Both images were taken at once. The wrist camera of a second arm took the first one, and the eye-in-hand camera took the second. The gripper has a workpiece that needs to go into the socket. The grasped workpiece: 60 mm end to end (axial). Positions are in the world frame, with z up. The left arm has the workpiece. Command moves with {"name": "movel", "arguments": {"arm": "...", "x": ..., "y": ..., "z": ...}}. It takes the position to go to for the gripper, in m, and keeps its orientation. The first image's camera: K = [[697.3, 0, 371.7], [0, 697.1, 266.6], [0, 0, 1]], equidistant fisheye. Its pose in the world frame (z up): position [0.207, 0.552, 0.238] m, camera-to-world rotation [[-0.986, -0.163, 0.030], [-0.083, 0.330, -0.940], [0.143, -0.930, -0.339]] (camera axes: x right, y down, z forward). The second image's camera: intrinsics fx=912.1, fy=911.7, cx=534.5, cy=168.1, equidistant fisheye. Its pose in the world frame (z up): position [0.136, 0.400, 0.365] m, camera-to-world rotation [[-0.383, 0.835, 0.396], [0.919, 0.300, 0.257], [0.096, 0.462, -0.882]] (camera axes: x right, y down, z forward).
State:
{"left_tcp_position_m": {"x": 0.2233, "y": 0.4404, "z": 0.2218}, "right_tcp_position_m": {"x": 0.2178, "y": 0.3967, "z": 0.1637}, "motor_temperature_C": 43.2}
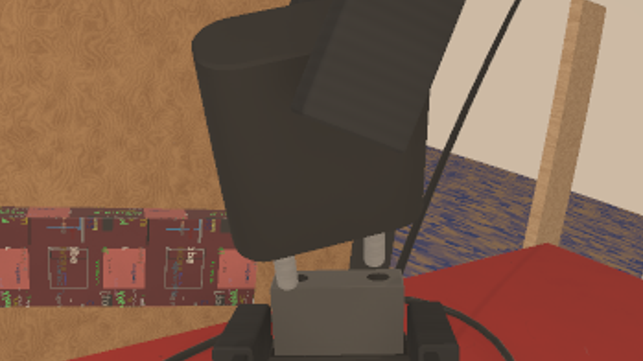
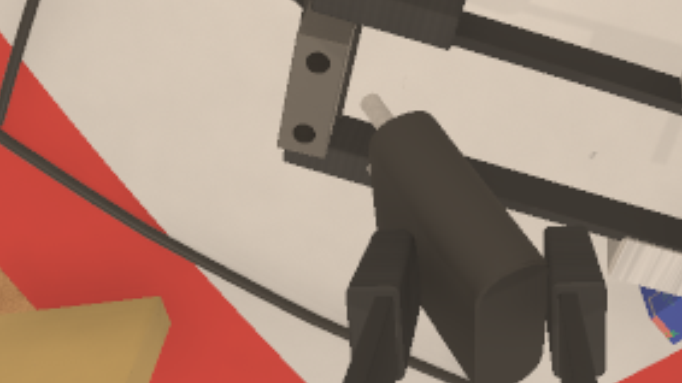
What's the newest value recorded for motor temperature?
43.2 C
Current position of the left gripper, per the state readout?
{"x": 0.2233, "y": 0.4404, "z": 0.2218}
